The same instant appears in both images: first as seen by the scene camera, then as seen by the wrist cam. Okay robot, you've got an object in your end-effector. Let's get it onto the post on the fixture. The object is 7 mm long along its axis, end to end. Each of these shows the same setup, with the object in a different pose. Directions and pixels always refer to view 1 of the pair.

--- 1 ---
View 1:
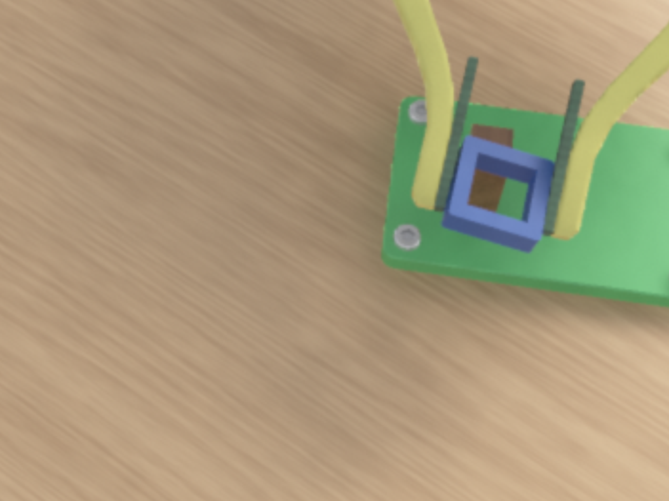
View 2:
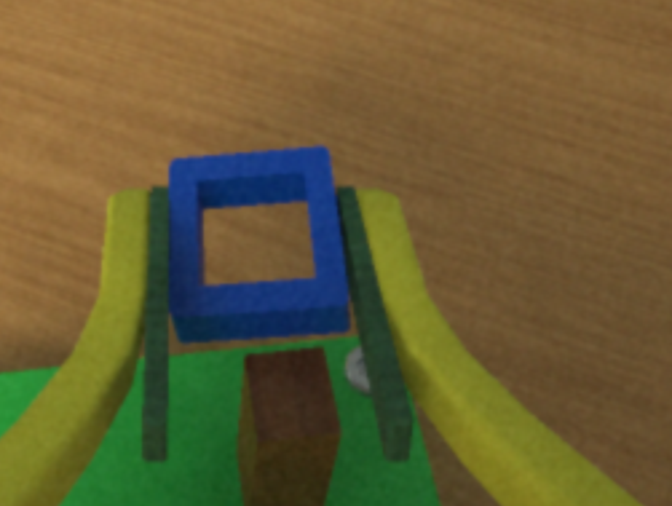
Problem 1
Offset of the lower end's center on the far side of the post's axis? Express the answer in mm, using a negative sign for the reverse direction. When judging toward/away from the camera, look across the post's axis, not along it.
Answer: -15.2

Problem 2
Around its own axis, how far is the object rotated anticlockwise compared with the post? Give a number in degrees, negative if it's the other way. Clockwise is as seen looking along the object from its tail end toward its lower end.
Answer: -6

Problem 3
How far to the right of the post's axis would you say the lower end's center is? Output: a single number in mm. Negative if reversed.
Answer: 4.0

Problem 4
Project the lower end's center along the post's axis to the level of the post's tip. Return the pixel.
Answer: (492, 204)

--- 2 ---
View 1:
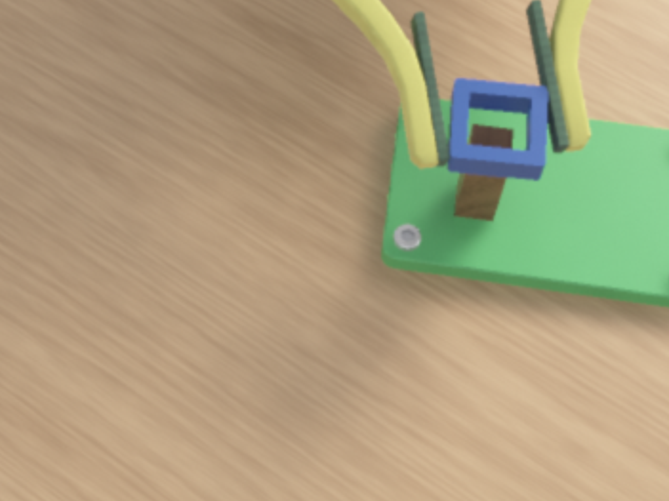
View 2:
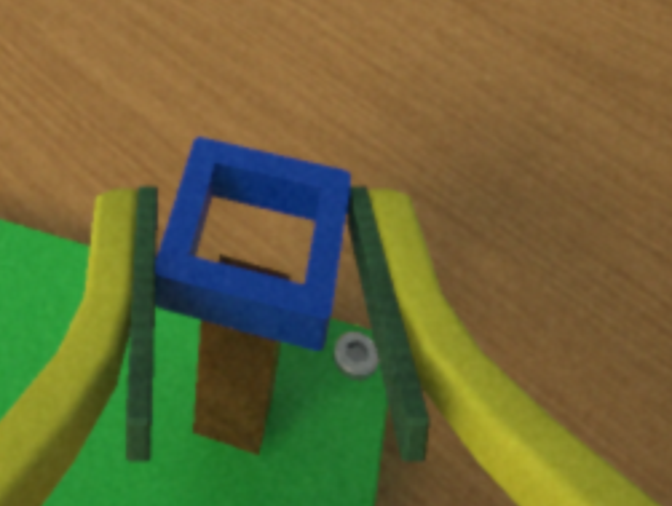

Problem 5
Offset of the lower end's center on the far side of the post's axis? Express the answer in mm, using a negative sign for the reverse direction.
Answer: -1.9

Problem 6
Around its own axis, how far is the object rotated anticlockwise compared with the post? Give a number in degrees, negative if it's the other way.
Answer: 2

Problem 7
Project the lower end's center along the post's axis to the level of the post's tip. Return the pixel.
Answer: (491, 151)

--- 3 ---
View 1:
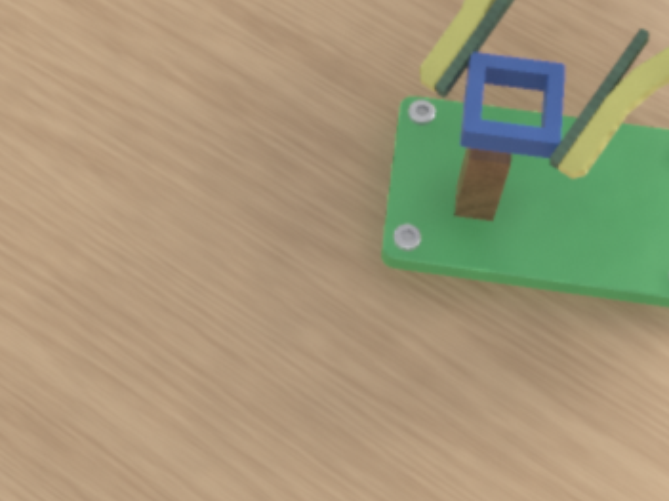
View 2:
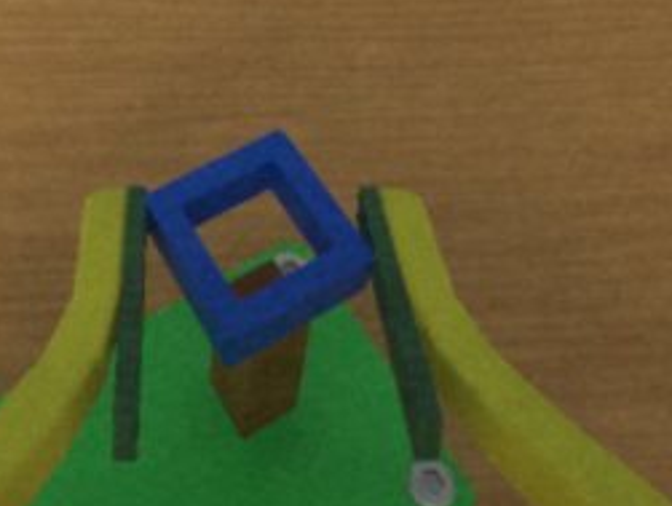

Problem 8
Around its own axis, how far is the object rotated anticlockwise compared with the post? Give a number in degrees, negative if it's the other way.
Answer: 0

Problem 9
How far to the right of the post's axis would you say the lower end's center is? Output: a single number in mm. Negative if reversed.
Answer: 2.1

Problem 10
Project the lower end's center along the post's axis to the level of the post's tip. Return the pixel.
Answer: (500, 145)
